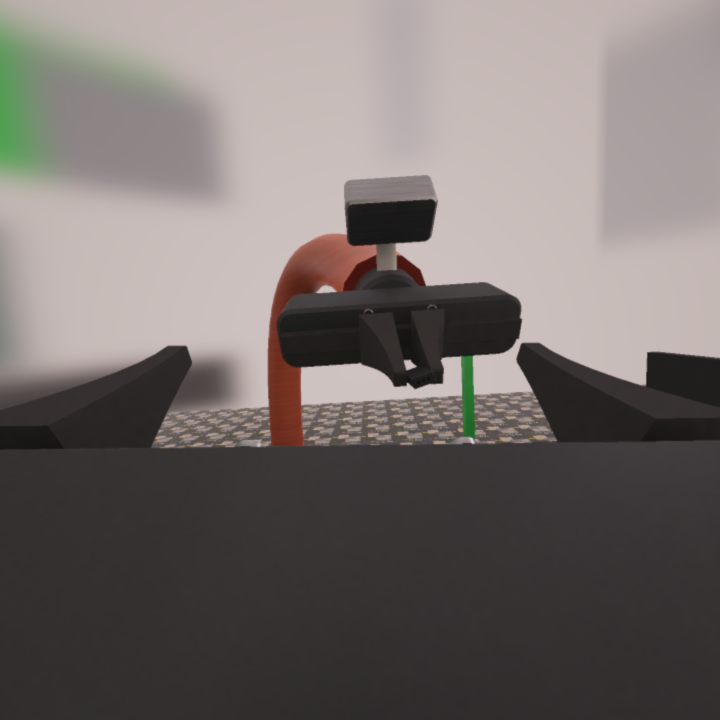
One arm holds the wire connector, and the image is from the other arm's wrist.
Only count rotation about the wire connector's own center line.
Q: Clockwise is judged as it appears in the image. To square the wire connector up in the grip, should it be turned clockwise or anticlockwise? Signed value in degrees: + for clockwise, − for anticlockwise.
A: 16

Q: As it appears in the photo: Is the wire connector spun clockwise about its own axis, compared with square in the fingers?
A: no

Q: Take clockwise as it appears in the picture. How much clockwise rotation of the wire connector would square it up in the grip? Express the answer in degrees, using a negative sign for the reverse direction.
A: 16

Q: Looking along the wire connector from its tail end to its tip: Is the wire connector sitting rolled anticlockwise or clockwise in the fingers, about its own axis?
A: clockwise
